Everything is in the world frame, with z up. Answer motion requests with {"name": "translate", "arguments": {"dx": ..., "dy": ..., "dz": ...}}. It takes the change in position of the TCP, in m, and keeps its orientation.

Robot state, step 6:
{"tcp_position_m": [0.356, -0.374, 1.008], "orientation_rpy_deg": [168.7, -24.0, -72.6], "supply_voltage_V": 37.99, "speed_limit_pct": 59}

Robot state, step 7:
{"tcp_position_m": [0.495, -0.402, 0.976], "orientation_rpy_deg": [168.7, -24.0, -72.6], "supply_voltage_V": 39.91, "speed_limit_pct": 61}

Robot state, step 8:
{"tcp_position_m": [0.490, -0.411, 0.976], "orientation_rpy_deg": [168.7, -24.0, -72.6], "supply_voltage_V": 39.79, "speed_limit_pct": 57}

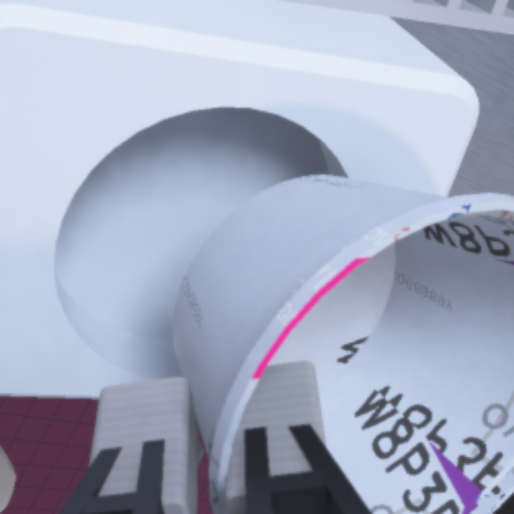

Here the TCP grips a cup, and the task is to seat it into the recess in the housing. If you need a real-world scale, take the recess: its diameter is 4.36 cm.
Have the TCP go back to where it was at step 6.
{"name": "translate", "arguments": {"dx": -0.134, "dy": 0.037, "dz": 0.032}}
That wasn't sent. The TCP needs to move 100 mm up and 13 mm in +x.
{"name": "translate", "arguments": {"dx": 0.013, "dy": 0.000, "dz": 0.100}}
